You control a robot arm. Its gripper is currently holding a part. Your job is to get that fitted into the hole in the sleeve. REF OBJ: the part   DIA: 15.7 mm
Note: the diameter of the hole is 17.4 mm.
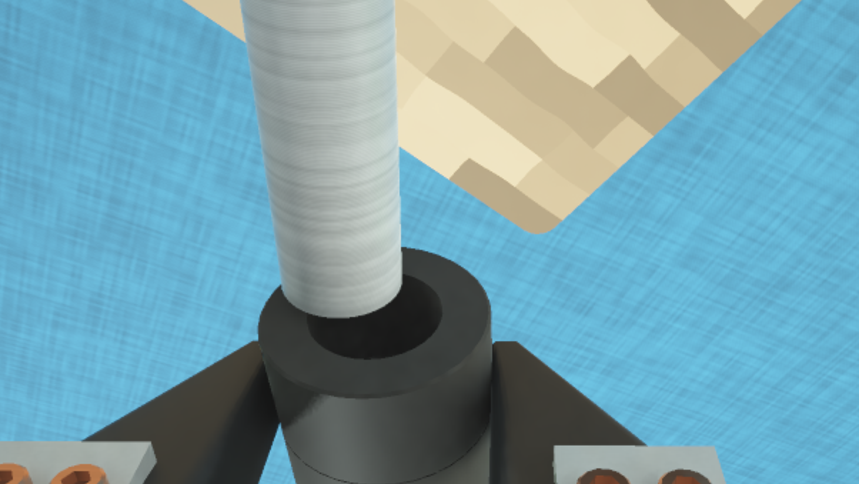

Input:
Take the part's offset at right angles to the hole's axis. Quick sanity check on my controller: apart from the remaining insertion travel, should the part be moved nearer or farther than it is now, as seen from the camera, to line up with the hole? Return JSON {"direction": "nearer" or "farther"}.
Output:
{"direction": "nearer"}

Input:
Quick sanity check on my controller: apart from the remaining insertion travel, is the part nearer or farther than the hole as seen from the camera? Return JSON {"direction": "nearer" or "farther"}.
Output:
{"direction": "farther"}

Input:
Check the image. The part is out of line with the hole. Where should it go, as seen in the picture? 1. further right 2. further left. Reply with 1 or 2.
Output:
1

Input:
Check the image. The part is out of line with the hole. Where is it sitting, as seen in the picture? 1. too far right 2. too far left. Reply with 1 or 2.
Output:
2

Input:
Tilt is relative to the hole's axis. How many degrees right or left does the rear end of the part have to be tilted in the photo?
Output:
3° left.

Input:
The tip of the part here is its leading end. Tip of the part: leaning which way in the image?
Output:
Left
